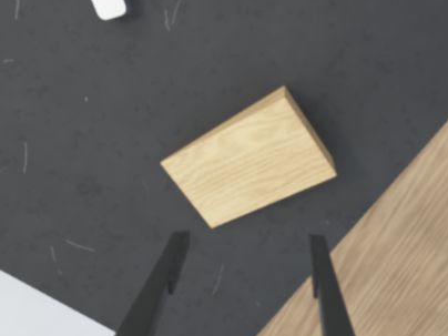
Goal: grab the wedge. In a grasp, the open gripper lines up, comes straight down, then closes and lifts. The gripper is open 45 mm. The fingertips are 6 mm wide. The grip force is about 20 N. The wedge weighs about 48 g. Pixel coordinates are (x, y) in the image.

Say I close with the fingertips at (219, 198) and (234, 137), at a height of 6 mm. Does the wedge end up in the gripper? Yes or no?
No
